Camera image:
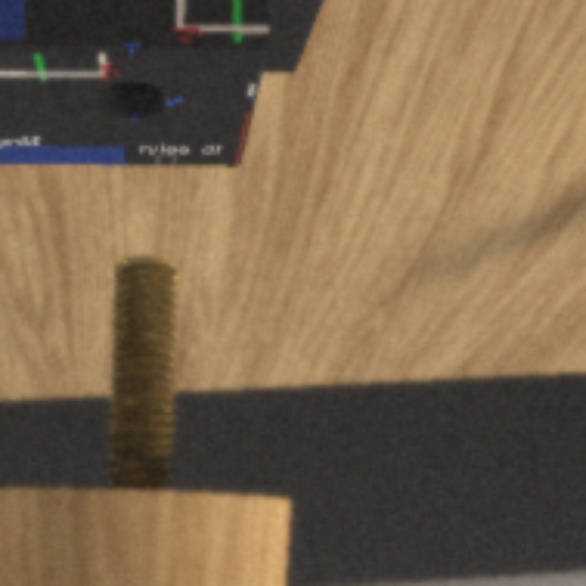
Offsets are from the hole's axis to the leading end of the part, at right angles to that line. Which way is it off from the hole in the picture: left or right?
Right

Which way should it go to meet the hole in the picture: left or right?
Left

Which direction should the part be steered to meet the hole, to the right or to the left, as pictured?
It should be steered to the left.

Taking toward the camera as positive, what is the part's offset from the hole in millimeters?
2.8 mm

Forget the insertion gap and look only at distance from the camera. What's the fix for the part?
Move it away from the camera.
